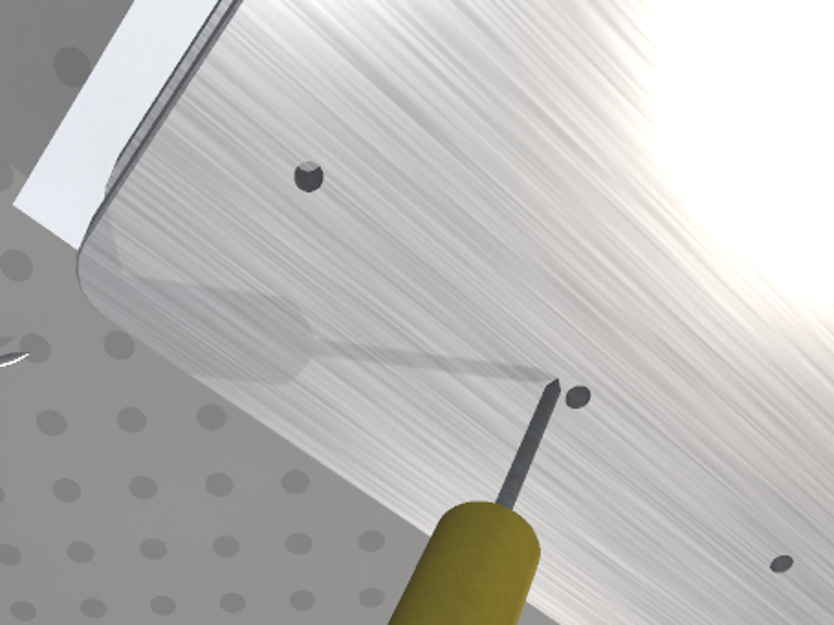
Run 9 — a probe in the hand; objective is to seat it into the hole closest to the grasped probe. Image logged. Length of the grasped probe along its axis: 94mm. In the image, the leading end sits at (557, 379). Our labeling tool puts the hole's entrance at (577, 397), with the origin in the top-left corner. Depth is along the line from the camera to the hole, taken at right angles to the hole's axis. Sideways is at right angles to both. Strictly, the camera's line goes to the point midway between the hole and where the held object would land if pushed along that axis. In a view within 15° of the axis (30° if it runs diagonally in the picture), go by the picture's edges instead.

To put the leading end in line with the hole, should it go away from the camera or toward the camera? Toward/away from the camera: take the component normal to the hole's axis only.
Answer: away

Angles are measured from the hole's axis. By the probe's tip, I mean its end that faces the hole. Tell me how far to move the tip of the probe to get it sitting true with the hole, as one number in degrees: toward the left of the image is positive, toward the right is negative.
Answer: 20°

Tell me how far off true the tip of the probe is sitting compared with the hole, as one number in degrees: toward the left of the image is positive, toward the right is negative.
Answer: -20°
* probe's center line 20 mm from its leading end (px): (522, 461)
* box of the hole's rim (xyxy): [565, 385, 590, 408]
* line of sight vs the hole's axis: 31°
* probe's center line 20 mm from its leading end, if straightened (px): (592, 463)
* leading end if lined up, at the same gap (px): (578, 398)
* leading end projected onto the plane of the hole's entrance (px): (557, 378)
